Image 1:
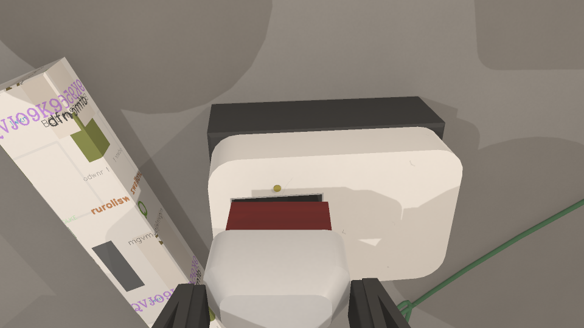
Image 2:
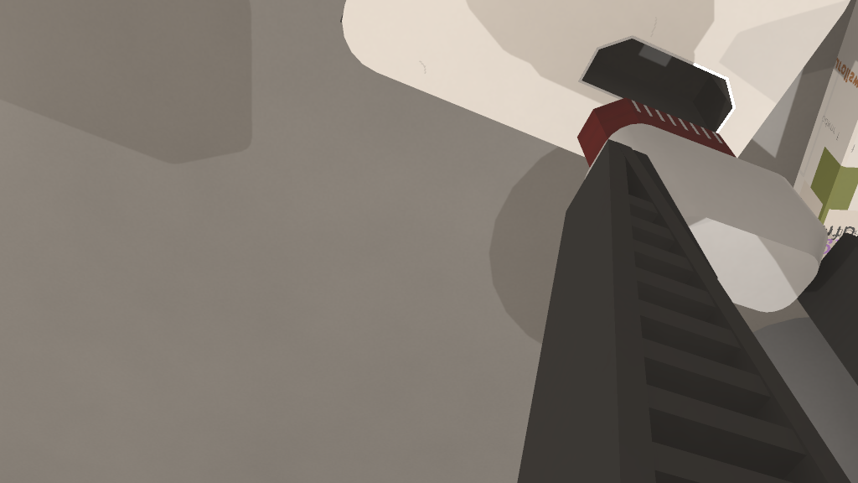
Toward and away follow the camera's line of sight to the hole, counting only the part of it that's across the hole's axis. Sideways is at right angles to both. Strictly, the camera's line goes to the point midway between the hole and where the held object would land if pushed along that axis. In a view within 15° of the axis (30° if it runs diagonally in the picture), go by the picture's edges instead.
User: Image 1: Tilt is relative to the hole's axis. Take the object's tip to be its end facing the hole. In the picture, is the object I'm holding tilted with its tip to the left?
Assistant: No
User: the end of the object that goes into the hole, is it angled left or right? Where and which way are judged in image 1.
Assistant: right
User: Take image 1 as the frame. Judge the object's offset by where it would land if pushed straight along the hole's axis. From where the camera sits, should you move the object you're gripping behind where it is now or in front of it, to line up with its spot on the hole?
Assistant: Behind
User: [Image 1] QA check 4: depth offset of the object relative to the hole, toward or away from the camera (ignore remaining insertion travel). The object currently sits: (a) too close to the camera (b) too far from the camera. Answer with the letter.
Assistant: a
